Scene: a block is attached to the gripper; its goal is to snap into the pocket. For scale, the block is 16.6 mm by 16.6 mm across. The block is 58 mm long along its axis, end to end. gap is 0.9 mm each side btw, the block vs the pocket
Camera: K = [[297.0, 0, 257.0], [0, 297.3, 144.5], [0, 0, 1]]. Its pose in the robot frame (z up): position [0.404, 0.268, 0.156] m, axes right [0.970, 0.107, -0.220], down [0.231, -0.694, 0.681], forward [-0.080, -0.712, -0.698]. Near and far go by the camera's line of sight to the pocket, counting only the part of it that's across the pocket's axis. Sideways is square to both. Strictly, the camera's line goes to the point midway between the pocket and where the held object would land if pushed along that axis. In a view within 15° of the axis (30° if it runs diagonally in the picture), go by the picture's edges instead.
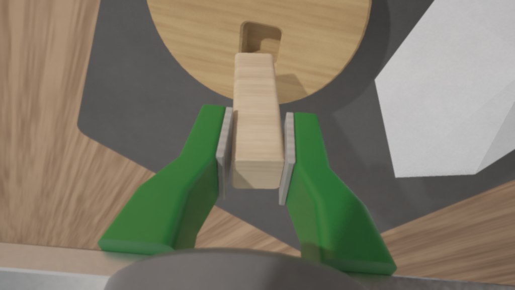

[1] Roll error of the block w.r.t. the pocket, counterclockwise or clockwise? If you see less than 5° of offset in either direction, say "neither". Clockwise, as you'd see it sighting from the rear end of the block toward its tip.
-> neither
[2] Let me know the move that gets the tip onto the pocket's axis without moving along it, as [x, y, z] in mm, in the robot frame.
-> [-0.8, 3.8, 0.0]
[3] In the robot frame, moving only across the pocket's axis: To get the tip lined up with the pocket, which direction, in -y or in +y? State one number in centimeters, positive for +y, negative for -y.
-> 0.38
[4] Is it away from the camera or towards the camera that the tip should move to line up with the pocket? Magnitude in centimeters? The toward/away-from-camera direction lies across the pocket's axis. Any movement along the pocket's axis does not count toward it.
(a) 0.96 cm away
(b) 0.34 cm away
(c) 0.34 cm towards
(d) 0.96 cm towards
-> c
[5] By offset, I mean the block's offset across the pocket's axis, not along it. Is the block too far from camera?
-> Yes
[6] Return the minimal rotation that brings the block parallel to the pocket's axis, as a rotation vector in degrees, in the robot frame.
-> [-3, -15, 0]
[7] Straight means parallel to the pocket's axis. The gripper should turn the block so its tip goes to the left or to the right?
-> So the tip goes to the right.
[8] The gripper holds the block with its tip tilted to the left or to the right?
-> The tip is tilted to the left.
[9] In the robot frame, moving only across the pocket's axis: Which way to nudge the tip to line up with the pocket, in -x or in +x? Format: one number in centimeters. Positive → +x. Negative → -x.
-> -0.08
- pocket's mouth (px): (260, 44)
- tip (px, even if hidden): (253, 69)
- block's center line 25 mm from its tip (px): (254, 106)
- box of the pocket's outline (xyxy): [240, 21, 282, 66]
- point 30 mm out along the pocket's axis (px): (244, 78)
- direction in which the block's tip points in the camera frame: [-0.03, -0.76, 0.65]
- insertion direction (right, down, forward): [0.22, -0.68, 0.70]
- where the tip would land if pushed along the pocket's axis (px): (261, 52)
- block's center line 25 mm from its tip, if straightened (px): (238, 101)
